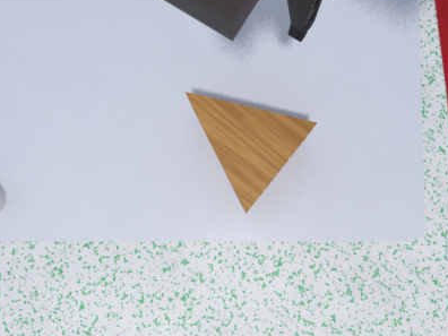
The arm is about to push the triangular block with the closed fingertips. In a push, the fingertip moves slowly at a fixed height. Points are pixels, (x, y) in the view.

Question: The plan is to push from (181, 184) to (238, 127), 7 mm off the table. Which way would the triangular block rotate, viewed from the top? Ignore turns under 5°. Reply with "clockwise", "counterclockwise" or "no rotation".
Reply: clockwise
